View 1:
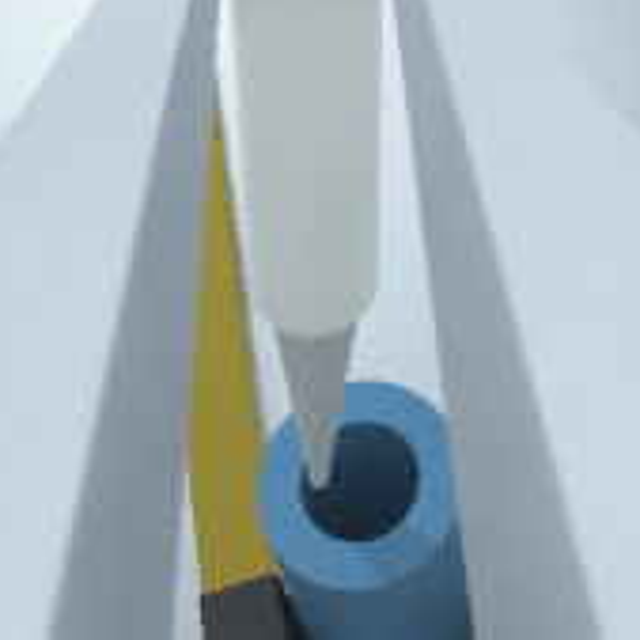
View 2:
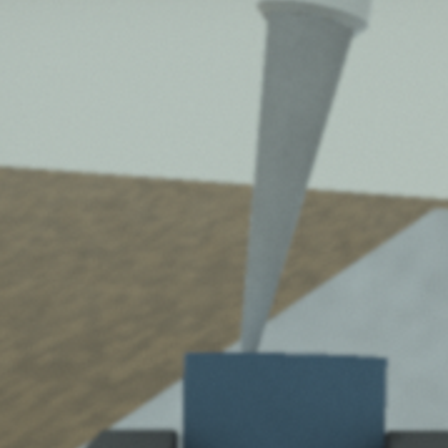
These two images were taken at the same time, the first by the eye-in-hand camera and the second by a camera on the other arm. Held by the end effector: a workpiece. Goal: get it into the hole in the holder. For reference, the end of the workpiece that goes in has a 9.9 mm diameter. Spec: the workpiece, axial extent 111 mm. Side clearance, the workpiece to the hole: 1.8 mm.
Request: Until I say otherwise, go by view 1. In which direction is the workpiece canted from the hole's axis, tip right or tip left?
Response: Left

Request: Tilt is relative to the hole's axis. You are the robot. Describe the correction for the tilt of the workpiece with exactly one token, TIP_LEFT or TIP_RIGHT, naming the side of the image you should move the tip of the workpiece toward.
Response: TIP_RIGHT

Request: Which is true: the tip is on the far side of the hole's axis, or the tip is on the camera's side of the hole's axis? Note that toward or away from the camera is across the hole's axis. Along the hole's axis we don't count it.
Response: Far side

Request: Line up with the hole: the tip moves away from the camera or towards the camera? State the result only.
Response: Towards

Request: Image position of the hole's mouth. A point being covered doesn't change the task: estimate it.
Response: x=359, y=480

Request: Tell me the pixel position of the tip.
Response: x=319, y=479

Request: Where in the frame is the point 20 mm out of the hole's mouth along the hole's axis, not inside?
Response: x=327, y=383

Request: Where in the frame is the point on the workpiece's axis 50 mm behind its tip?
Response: x=311, y=200

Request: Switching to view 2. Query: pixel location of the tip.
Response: x=248, y=352

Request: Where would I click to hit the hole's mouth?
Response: x=285, y=356

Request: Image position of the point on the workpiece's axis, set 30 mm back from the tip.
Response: x=298, y=88

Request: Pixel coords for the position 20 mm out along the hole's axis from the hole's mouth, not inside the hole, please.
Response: x=290, y=177

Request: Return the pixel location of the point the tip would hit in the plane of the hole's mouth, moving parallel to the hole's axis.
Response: x=247, y=355

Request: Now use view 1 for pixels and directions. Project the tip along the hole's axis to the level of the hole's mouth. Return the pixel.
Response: x=319, y=480

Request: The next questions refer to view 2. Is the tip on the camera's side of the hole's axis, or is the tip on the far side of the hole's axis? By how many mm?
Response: Far side, 1.3 mm

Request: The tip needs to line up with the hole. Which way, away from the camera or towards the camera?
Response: Towards
